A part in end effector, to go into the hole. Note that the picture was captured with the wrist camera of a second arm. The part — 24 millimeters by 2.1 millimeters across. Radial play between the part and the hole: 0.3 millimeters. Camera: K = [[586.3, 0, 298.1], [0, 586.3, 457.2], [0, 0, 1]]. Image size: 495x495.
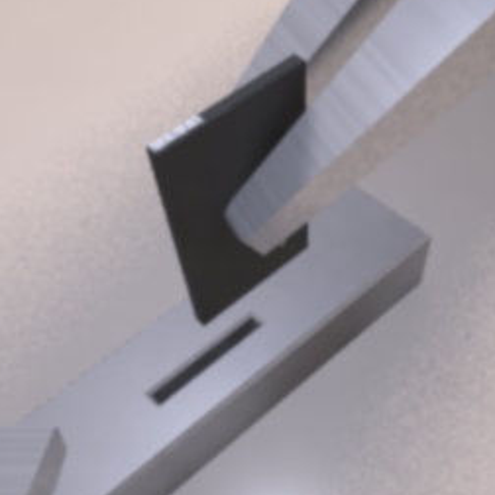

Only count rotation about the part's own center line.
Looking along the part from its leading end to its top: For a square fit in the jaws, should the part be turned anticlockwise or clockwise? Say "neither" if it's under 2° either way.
Anticlockwise
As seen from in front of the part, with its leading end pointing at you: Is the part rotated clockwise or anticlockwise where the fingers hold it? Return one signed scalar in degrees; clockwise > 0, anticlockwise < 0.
17.2
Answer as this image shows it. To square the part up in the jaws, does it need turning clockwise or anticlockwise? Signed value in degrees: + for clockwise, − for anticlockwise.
17.2
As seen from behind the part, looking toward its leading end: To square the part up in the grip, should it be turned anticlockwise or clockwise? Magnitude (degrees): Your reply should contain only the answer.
17.2° clockwise
